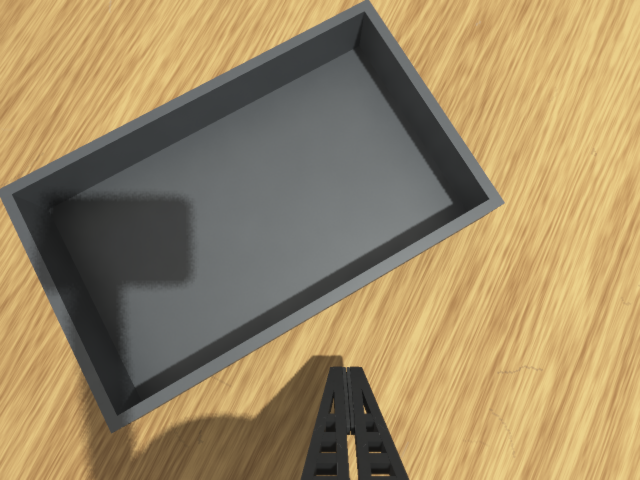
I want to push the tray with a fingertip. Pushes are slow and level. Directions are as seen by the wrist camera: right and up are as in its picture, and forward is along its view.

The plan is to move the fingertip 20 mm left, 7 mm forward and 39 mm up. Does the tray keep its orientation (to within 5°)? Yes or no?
Yes
